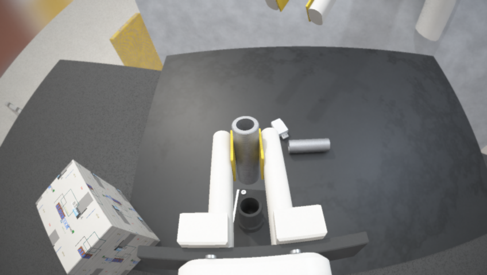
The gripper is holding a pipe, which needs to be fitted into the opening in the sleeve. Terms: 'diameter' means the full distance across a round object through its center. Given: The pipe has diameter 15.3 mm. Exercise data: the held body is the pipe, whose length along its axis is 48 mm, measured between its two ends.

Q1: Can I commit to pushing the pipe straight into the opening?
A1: Yes. It's lined up and straight, so guide it straight in.
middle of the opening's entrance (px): [249, 205]
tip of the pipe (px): [248, 175]
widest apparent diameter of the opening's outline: 19 px
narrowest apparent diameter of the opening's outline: 16 px
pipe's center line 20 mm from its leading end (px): [247, 157]
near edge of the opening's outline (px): [250, 214]
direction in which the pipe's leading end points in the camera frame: [0.05, 0.71, 0.70]
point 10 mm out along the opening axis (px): [249, 199]
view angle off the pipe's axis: 36°
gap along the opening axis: 44 mm
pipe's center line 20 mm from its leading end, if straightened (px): [247, 157]
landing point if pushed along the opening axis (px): [250, 205]
